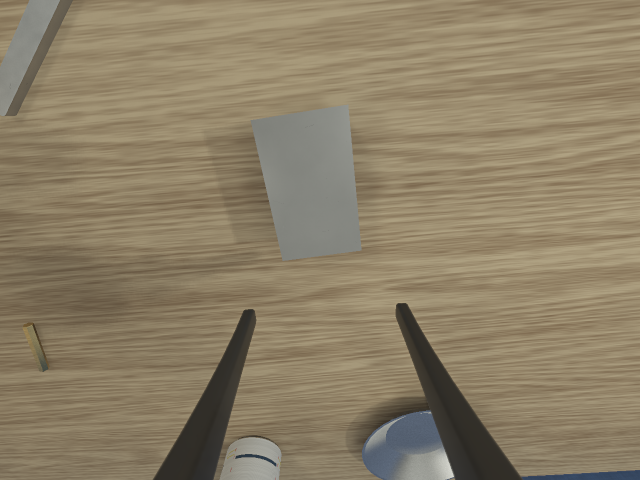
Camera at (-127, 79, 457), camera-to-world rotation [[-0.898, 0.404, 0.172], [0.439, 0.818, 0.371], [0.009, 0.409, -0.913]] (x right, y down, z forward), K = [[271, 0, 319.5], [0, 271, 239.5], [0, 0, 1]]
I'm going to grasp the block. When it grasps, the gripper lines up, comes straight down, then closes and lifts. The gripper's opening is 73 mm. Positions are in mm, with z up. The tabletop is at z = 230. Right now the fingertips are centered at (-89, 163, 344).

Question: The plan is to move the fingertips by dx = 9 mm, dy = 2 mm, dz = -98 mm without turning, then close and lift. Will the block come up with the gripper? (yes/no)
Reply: no
